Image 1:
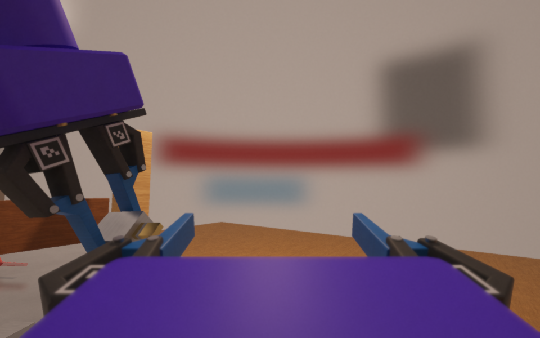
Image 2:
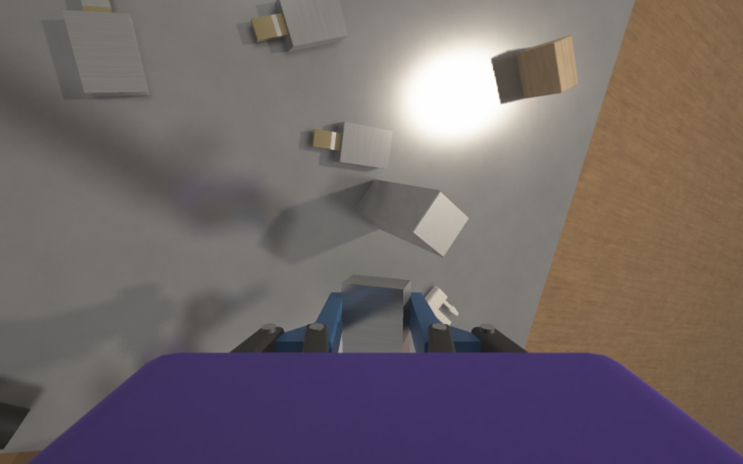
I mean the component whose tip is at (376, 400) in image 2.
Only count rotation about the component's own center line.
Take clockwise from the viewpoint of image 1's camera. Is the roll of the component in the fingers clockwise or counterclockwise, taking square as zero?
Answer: Counterclockwise
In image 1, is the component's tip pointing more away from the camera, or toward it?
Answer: Toward
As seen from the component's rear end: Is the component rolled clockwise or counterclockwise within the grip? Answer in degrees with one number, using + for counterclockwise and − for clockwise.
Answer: -19
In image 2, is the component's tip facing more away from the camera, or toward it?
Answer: Away
